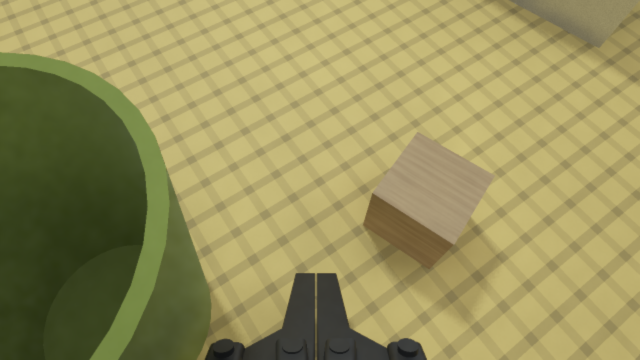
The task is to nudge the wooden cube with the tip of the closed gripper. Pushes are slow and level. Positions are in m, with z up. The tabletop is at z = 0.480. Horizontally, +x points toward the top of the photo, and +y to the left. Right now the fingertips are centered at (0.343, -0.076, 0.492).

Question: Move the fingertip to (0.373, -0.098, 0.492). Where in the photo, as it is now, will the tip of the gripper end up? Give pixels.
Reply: (379, 208)

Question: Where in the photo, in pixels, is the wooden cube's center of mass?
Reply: (423, 202)

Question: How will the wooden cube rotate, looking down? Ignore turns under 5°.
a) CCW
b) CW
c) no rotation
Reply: b

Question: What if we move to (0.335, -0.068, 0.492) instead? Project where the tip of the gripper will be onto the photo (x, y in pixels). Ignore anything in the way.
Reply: (292, 320)
